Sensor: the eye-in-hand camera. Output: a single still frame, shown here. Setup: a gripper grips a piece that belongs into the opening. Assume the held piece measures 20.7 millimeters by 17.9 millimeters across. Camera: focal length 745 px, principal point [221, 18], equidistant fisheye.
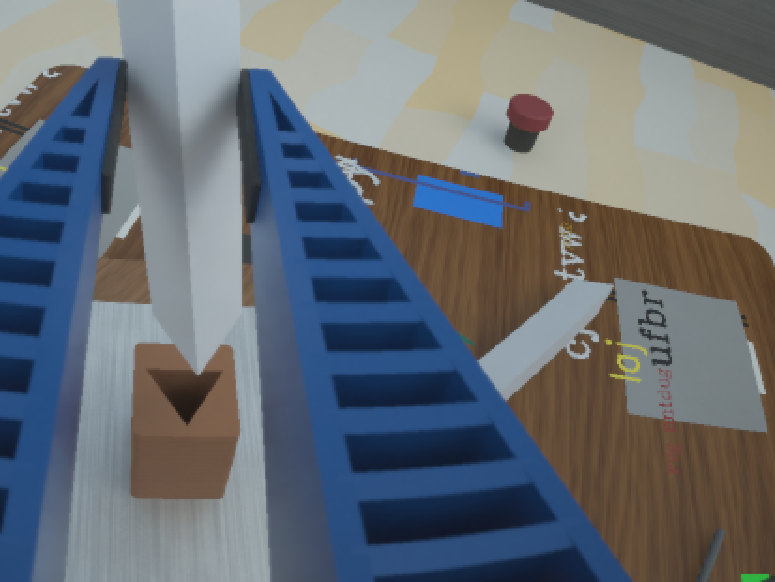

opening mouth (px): [185, 388]
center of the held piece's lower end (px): [197, 333]
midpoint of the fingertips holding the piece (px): [182, 82]
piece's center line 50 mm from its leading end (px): [186, 165]
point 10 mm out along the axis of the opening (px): [188, 367]
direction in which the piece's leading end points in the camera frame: [0.02, 0.88, 0.47]
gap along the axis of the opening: 34.2 mm
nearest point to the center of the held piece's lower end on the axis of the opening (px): [196, 308]
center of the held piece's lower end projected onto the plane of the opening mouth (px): [186, 412]
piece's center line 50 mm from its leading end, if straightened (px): [220, 165]
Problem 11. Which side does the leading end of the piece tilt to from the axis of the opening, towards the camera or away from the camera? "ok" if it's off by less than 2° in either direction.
ok
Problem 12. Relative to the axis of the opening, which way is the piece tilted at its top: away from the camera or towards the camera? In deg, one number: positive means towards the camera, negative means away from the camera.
1
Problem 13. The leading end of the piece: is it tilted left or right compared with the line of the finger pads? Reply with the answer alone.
right
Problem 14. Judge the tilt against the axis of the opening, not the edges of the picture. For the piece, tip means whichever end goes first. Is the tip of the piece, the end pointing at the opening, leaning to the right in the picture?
Yes
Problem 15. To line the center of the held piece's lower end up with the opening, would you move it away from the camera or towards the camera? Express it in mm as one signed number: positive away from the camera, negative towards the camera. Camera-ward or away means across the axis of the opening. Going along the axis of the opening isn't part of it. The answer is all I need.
7.7
